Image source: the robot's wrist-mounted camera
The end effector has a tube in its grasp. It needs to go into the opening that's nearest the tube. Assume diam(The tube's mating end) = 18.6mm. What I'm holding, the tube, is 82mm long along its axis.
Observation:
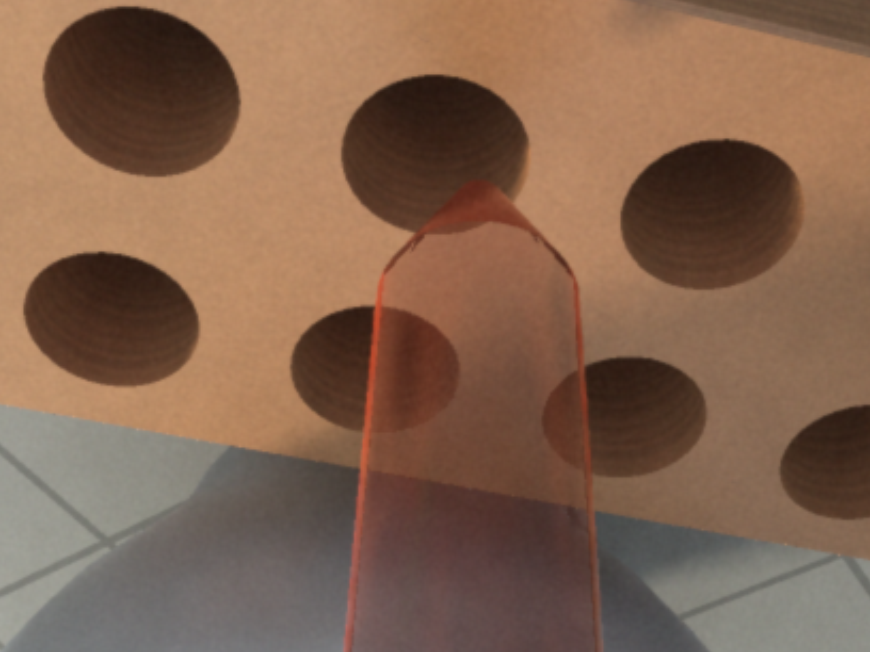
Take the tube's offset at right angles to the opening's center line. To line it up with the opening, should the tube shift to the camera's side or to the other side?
the other side
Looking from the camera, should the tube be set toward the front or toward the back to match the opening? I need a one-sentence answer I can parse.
It should be set toward the back.
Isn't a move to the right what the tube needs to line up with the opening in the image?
No
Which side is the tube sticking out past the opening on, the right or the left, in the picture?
right
